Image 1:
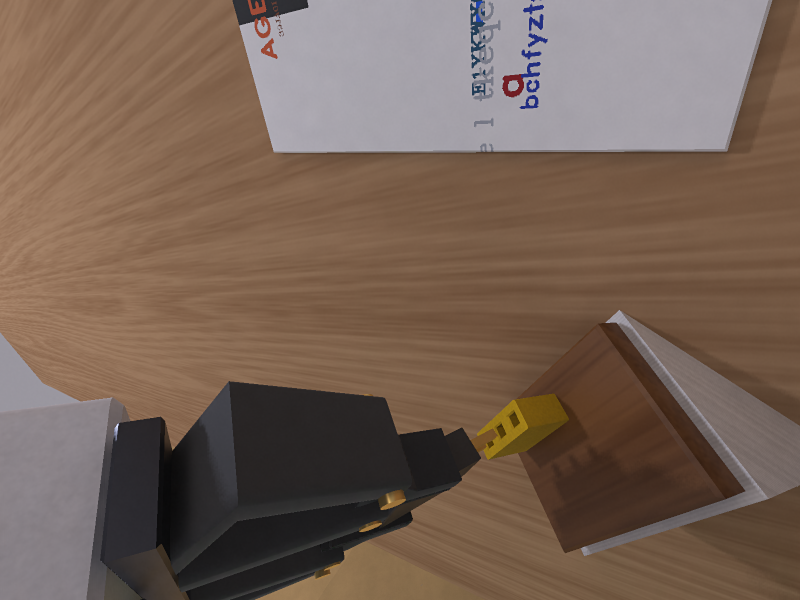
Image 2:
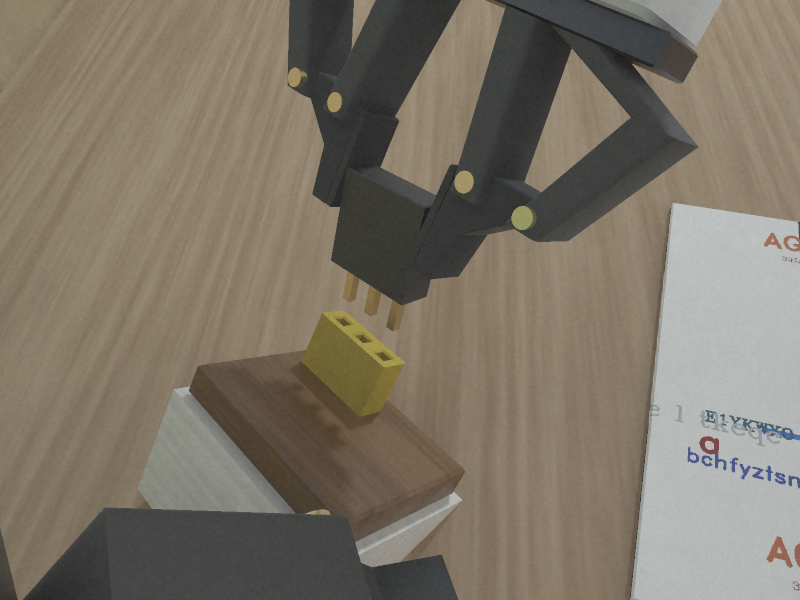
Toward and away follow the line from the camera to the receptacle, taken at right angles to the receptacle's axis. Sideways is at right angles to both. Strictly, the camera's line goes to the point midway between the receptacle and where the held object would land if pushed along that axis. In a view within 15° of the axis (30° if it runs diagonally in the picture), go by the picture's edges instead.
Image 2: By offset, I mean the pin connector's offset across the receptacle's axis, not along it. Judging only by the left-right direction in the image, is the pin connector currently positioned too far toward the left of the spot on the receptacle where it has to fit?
Yes
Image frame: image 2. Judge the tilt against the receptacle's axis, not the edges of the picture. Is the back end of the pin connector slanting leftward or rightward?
It slants leftward.
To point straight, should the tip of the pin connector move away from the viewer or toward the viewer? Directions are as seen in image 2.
toward
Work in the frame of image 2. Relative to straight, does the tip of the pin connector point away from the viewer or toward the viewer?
away
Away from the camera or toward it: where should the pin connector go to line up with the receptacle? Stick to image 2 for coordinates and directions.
Away from it
